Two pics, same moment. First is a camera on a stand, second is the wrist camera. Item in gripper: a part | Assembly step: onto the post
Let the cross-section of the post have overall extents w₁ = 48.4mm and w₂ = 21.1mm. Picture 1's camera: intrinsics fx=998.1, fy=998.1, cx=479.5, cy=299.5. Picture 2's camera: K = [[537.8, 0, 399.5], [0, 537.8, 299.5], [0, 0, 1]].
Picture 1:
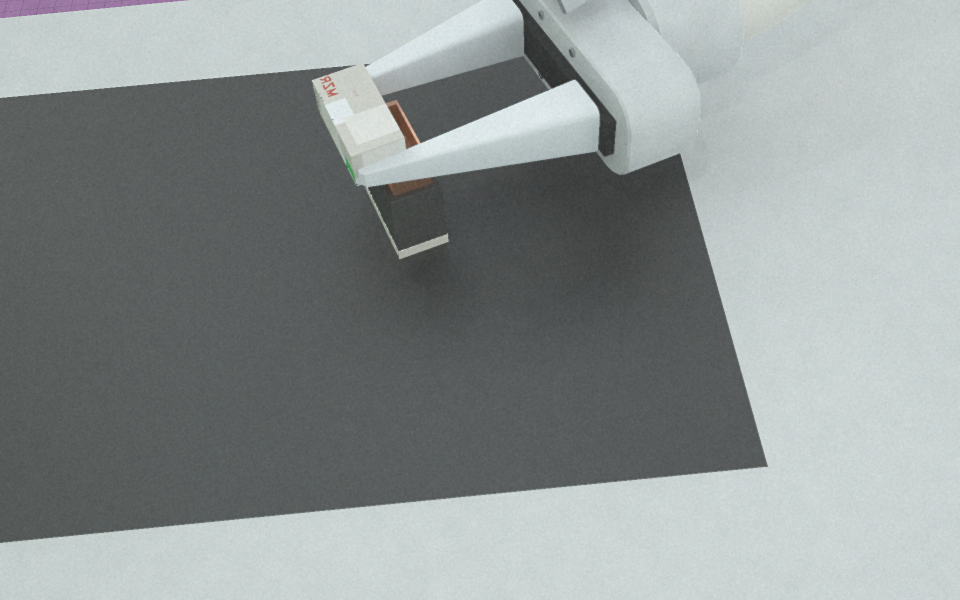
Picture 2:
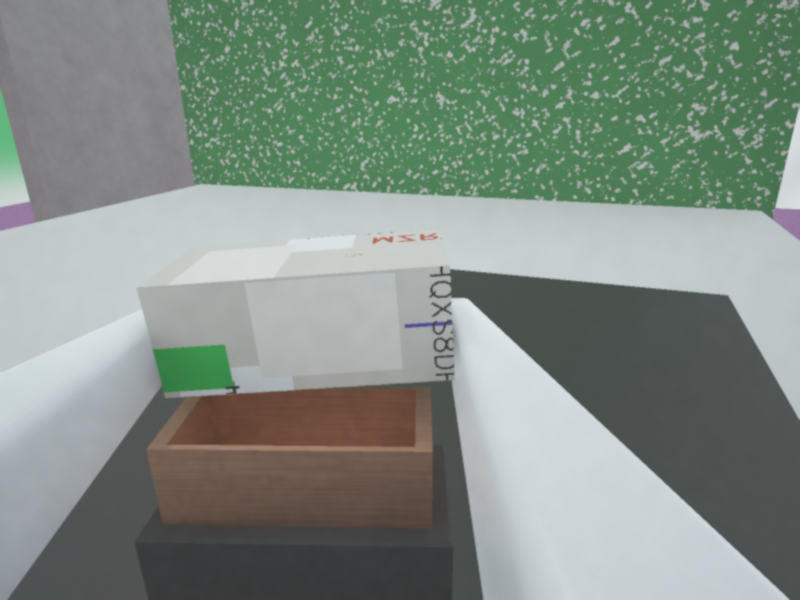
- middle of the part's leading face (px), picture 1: [362, 139]
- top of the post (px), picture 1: [393, 136]
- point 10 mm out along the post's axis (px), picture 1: [391, 121]
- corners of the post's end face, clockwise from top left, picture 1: [358, 112], [396, 99], [430, 161], [390, 174]
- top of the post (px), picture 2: [301, 415]
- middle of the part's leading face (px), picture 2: [319, 357]
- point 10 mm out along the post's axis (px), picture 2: [296, 367]
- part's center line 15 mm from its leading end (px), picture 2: [310, 290]
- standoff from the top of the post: 4 mm
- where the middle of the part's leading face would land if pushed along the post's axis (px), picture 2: [320, 373]
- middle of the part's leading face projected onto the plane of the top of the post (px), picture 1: [363, 144]

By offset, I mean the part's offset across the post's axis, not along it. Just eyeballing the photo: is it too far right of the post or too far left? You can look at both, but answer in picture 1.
It's too far left.

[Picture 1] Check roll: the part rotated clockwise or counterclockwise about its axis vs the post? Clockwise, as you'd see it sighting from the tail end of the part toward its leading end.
counterclockwise

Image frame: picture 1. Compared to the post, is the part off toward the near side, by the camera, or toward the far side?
Toward the near side, 2 mm.

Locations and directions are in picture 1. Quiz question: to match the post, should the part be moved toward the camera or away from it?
Away from it

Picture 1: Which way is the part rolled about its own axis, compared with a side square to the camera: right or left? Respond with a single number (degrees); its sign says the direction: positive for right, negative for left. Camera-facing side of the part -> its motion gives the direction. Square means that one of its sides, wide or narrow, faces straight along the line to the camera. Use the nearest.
13

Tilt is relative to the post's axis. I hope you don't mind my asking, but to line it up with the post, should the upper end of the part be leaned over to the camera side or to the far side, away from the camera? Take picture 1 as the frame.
Far side

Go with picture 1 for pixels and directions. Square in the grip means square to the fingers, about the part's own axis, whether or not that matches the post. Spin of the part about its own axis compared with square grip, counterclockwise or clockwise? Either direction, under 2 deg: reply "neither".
neither

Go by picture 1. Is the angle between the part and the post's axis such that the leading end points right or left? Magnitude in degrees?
1 deg left
